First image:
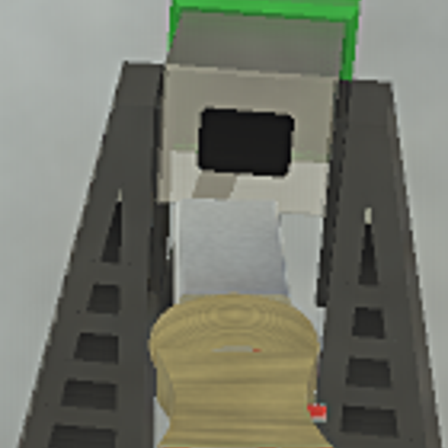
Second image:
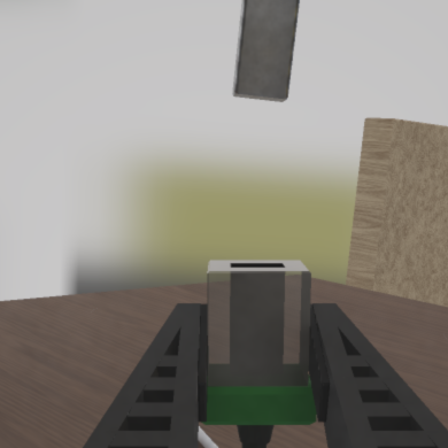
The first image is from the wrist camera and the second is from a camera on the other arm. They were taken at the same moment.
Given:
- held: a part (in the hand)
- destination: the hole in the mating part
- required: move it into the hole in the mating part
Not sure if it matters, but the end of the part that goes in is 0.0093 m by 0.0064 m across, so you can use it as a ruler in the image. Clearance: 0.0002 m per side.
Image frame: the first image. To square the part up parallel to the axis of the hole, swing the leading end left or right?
Right

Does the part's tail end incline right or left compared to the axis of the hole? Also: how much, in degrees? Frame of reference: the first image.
Right, 6 deg

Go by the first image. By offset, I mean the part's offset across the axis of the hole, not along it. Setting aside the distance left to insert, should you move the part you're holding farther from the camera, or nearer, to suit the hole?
Farther

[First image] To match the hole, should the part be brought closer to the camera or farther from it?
Farther
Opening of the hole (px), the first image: (245, 142)
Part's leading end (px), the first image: (225, 231)
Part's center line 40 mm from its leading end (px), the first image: (240, 425)
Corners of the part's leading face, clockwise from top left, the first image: (177, 199), (275, 199), (272, 262), (176, 261)
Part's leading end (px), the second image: (259, 98)
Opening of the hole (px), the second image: (257, 265)
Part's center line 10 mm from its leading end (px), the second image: (266, 36)
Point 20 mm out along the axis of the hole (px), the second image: (258, 151)
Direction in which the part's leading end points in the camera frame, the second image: [-0.10, 0.97, 0.23]
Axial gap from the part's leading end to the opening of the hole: 29.0 mm
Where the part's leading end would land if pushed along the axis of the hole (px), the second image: (257, 264)
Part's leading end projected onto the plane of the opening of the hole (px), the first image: (247, 130)

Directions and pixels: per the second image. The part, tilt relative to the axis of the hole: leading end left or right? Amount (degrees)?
Left, 6 deg
